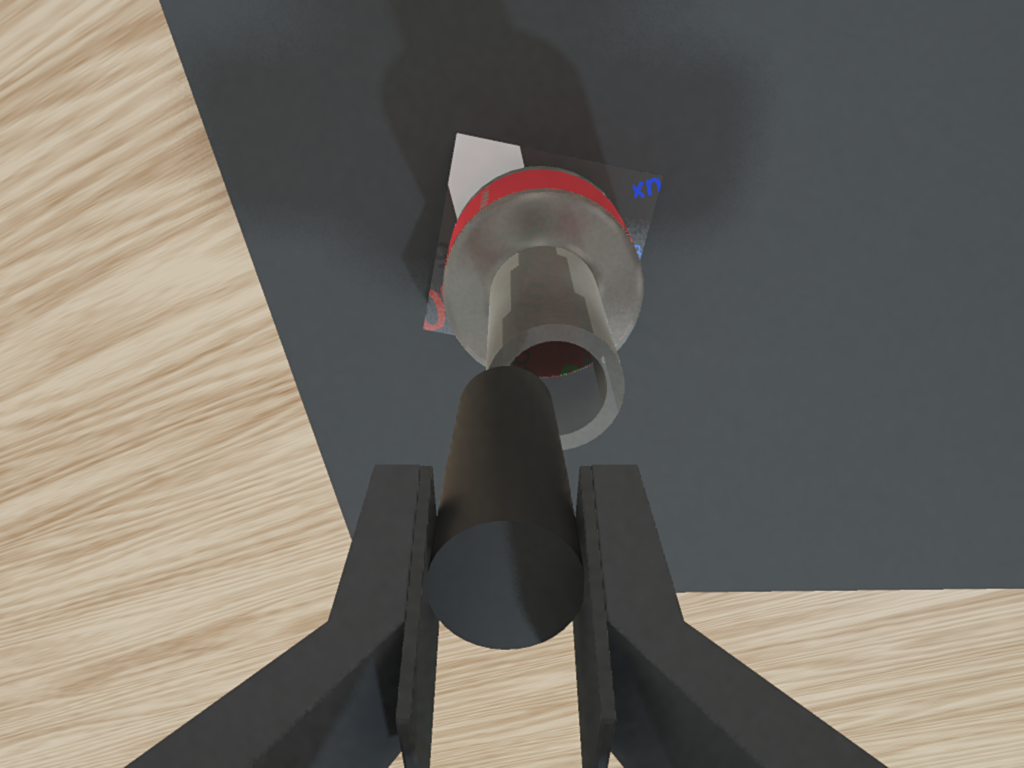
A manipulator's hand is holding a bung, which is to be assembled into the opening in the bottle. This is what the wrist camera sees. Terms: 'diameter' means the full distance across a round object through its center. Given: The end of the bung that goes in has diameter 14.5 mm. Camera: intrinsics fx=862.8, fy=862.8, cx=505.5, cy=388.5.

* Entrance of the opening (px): x=554, y=389
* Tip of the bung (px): x=506, y=409
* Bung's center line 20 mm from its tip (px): x=506, y=485
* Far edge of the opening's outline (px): x=556, y=435
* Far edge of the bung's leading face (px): x=509, y=450
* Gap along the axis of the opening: 6.0 mm
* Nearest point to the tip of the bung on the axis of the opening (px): x=557, y=408
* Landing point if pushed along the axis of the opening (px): x=506, y=390
